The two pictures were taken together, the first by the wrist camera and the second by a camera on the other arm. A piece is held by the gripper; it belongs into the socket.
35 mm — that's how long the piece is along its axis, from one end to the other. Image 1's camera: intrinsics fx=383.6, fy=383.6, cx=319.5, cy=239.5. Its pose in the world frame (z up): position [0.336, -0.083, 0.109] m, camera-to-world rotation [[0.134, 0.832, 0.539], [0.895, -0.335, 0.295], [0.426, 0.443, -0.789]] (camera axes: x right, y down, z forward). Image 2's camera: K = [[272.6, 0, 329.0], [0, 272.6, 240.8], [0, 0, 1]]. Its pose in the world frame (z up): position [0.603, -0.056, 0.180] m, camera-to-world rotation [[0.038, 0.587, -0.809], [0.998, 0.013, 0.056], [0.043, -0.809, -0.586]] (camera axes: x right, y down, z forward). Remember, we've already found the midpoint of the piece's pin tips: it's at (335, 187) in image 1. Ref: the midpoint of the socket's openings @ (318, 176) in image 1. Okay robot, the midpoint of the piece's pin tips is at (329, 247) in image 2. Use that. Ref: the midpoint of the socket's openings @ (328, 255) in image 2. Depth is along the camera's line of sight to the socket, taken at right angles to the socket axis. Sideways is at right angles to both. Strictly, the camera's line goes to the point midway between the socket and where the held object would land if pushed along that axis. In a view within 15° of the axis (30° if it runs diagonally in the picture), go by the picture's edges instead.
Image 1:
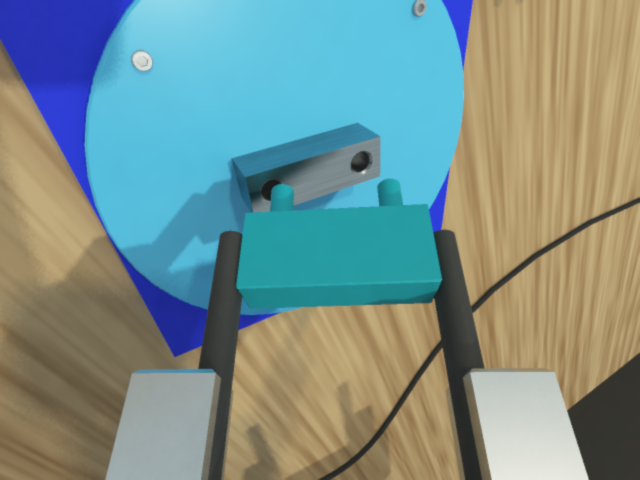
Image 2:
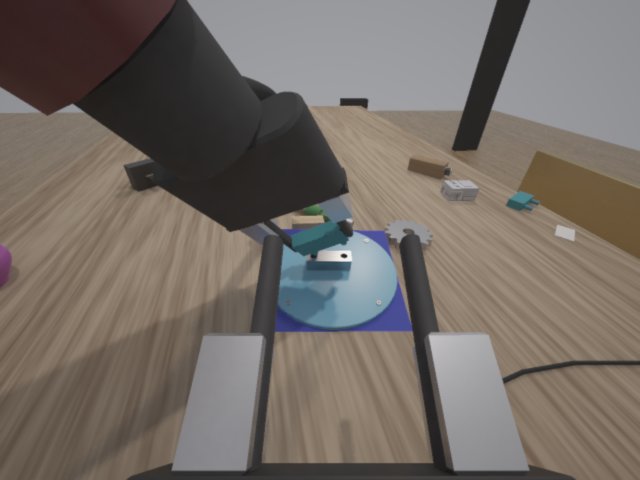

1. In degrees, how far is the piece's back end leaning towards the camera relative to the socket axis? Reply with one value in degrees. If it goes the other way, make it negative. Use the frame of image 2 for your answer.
+24
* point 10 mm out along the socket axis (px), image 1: (333, 190)
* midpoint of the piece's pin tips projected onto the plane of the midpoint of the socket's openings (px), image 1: (320, 173)
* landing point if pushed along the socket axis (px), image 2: (329, 255)
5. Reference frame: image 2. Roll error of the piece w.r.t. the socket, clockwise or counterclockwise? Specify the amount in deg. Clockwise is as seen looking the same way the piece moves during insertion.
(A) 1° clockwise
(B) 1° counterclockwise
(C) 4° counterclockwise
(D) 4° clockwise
C
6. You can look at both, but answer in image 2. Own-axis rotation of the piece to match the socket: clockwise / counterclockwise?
clockwise
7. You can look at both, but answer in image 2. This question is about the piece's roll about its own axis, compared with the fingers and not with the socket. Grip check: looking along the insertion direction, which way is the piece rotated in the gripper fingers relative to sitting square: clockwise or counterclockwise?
Counterclockwise
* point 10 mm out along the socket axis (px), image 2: (329, 248)
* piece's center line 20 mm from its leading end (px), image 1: (336, 245)
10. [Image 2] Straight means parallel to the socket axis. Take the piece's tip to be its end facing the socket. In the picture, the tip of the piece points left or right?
right
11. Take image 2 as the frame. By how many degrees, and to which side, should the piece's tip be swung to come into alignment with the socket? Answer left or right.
24 degrees, left
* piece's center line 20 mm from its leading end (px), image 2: (321, 239)
